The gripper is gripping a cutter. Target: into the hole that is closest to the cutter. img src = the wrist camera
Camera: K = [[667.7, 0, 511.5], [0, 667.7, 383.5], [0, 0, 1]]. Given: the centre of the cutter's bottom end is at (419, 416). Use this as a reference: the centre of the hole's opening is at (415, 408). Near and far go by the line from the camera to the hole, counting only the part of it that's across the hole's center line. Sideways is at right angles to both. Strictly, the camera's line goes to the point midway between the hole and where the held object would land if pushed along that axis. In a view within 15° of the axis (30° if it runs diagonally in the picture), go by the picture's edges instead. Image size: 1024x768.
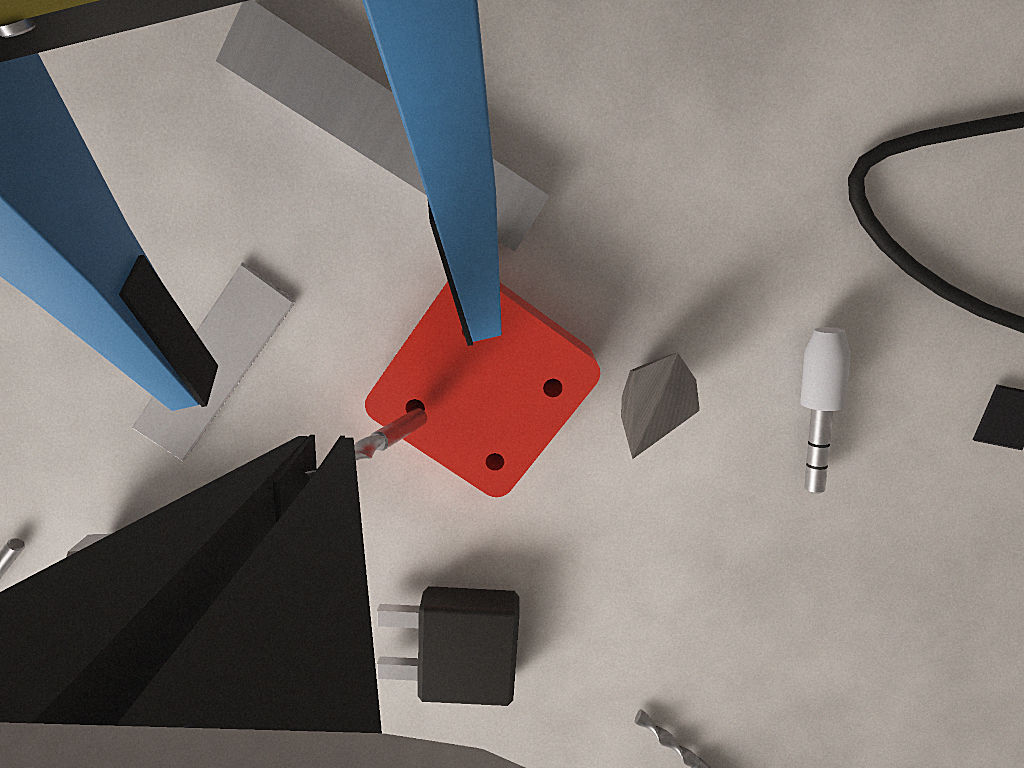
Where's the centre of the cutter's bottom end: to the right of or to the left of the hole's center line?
Right
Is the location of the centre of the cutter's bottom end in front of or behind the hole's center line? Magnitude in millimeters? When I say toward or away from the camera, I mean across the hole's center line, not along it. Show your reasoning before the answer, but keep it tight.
Leading end at (419, 416), hole at (415, 408)
Gap along the axis ≈ 2.9 mm
Pushed straight in, it lands at (420, 413)
Its miss has a component of 2.8 px away from the viewer
Scale that way ≈ 3.13 px/mm
Offset = 2.8 / 3.13 = 0.9 mm
Answer: 0.9 mm behind
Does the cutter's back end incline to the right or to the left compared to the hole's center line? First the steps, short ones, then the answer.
Leading end at (419, 416)
30 mm back along its center line: (370, 446)
If it were straight, that would be at (403, 457)
The difference has a component of 34.5 px to the left
At about 3.98 px/mm, that's 34.5 / 3.98 = 8.7 mm
Its back end leans asin(8.7 / 30) = 17° that way, so its leading end points to the right
Answer: Left
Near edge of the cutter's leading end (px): (422, 410)
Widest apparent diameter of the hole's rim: 20 px
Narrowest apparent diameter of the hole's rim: 18 px
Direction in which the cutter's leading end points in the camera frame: [0.28, -0.20, 0.94]
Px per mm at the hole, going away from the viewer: 3.1
